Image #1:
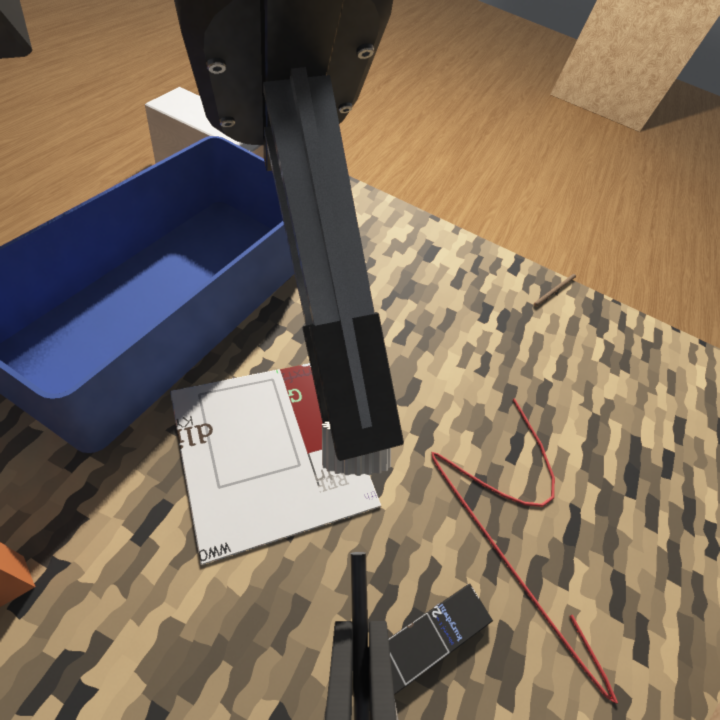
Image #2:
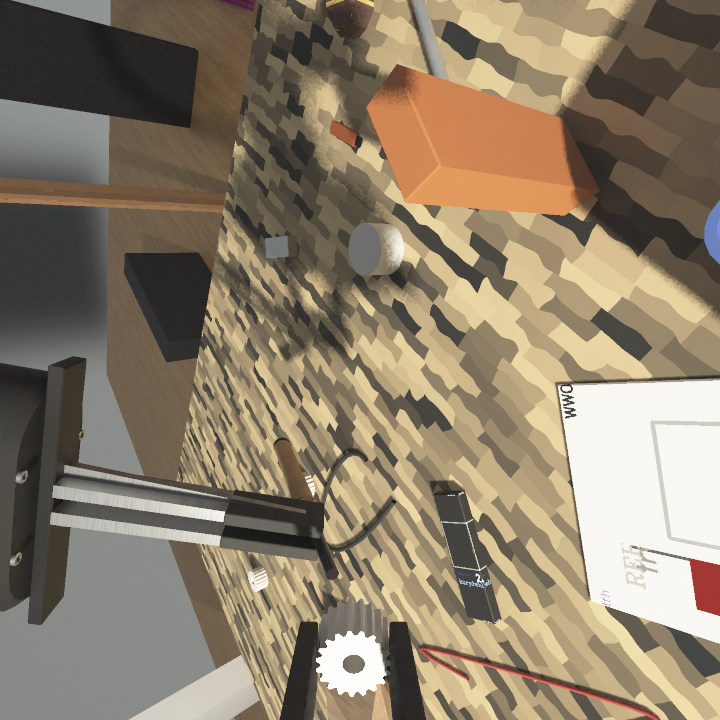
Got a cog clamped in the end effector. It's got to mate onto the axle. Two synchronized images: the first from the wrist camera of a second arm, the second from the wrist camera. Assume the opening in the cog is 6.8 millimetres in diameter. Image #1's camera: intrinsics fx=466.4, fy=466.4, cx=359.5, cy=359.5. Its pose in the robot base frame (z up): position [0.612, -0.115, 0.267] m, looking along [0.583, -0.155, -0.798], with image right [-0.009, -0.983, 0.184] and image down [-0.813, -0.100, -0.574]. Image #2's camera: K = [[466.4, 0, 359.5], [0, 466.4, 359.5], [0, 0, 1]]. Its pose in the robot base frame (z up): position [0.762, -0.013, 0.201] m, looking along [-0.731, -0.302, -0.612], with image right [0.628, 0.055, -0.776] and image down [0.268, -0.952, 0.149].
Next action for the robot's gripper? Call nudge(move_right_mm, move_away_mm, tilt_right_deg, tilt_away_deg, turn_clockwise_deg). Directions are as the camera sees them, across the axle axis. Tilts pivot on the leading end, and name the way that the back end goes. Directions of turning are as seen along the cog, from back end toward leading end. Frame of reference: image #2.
nudge(0.0, 0.0, 16, 7, 0)
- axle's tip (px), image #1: [358, 553]
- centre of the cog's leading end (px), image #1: [356, 465]
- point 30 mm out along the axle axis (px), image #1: [356, 457]
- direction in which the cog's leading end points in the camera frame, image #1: [-0.01, 1.00, 0.06]
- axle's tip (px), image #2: [332, 574]
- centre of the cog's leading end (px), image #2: [353, 628]
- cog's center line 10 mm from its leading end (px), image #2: [353, 654]
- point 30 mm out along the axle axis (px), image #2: [356, 635]
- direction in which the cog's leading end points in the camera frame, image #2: [-0.01, -0.20, 0.98]
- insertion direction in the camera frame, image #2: [-0.31, -0.22, 0.92]
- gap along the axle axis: 27.4 mm
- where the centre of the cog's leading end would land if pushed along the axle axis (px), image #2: [332, 574]
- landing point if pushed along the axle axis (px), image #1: [358, 553]
